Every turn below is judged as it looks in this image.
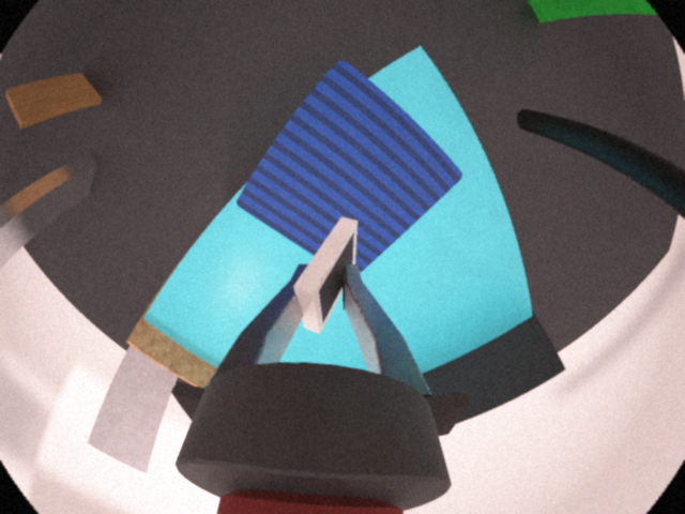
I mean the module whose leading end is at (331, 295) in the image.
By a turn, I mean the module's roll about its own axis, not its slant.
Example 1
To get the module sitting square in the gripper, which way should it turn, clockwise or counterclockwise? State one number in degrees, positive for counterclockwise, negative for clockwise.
23
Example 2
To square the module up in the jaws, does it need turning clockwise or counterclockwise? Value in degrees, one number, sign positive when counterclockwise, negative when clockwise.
23
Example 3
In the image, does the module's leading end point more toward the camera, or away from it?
Away
